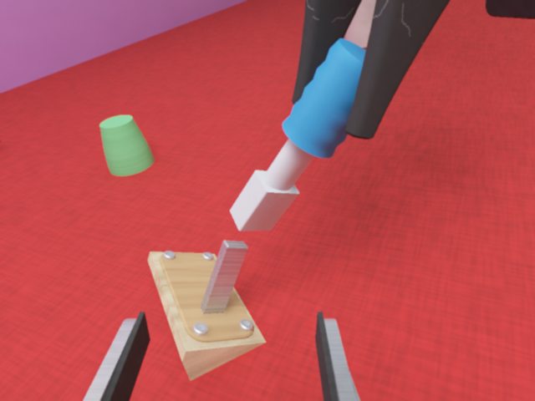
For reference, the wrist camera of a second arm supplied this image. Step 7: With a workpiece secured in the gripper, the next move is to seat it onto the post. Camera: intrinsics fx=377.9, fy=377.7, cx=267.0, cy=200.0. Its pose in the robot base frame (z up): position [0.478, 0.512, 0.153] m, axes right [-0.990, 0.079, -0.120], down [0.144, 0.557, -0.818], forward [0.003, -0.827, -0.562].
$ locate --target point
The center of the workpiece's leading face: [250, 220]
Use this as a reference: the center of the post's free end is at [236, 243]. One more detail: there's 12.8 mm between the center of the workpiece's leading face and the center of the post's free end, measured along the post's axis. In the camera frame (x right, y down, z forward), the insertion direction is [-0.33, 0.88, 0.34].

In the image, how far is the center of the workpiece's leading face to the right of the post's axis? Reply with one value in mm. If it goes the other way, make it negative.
2.4

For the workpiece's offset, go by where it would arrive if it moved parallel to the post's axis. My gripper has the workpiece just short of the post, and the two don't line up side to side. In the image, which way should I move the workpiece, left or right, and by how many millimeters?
Left, 2.4 mm

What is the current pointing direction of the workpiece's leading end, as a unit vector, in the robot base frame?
[0.57, -0.13, -0.81]

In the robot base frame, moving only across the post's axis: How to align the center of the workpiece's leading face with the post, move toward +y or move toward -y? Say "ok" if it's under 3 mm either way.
ok

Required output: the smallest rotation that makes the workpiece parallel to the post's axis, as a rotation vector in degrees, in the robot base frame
[15, 7, 10]

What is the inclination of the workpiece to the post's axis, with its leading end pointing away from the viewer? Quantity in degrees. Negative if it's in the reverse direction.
16.0

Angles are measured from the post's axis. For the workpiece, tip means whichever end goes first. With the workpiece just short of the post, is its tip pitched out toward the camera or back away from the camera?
Back away from the camera

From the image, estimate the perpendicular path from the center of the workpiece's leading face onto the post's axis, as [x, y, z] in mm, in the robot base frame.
[2.1, -0.9, 0.9]

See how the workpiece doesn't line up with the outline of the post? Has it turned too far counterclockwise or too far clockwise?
counterclockwise

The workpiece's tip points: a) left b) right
a

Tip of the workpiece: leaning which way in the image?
Left
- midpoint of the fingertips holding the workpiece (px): [327, 120]
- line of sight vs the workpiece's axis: 51.5°
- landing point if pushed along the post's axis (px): [241, 245]
